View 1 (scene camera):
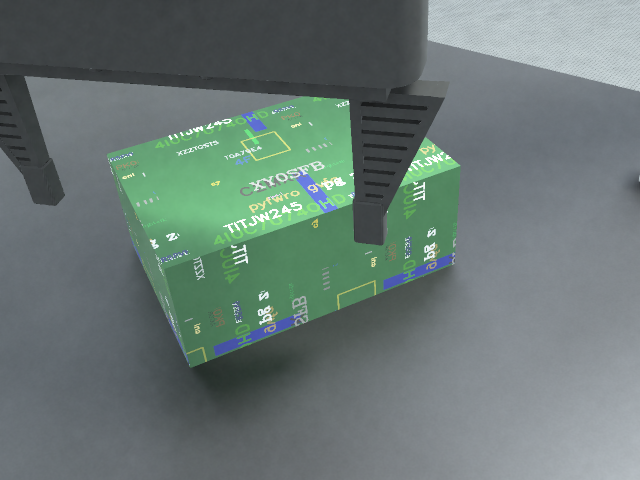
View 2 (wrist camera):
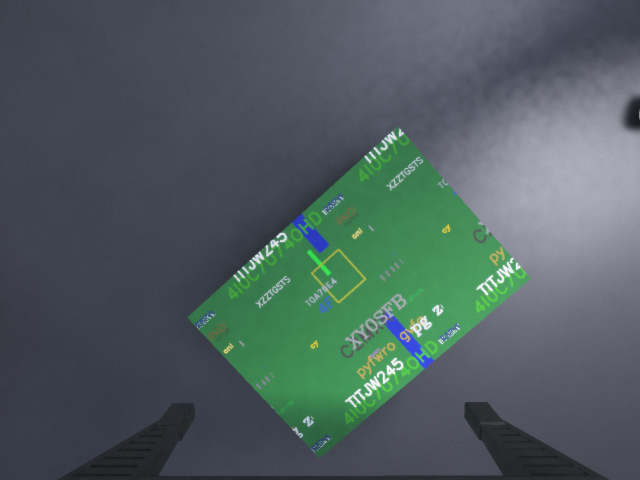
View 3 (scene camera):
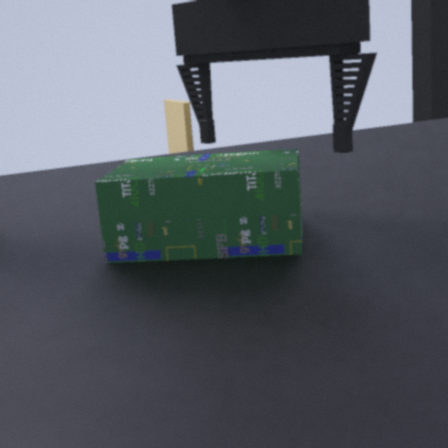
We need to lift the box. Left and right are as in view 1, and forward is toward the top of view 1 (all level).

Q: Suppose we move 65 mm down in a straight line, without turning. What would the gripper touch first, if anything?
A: The table
